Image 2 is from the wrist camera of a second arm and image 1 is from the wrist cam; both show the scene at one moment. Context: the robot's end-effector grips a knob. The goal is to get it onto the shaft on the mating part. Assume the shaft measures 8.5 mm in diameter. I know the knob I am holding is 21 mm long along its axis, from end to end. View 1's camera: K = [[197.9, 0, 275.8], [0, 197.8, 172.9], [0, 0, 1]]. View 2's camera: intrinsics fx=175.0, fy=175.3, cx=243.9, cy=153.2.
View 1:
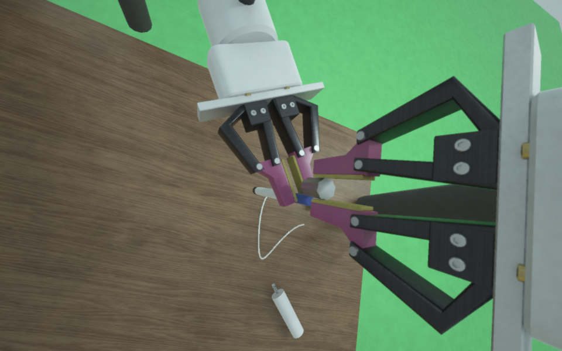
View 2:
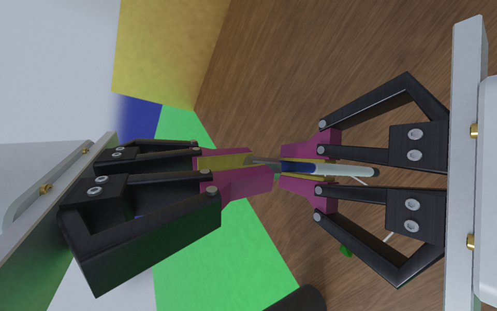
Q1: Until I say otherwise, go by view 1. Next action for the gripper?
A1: Move the knob 9.9 mm toward the bottom of the picture and 2.4 mm to the far side. Then push it straight on.
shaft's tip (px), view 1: [309, 200]
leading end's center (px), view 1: [308, 187]
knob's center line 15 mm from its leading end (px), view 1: [320, 188]
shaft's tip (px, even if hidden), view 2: [267, 165]
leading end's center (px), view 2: [275, 169]
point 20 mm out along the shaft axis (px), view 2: [243, 163]
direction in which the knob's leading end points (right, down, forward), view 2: [0.90, 0.09, 0.43]
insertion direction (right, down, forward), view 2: [0.89, 0.09, 0.46]
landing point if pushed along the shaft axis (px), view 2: [276, 169]
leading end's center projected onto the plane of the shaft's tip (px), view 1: [308, 187]

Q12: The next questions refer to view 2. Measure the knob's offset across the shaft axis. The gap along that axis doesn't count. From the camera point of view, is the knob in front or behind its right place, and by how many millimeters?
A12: In front, 9.9 mm

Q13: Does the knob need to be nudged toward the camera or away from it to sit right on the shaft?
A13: Away from it
